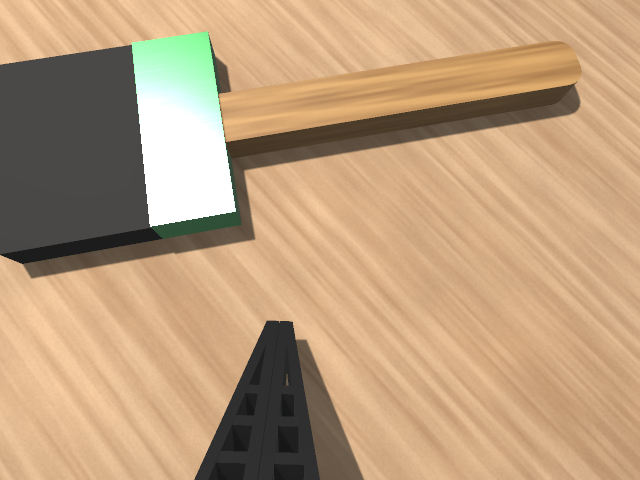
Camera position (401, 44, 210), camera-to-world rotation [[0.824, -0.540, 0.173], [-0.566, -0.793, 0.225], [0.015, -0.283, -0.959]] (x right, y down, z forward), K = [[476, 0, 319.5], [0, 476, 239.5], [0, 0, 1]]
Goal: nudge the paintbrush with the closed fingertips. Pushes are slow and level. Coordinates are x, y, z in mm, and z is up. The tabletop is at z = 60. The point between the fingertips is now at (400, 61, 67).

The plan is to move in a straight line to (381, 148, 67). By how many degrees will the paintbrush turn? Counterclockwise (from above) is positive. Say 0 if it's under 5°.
-19

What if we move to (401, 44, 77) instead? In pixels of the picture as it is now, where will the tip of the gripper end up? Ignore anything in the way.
(312, 379)
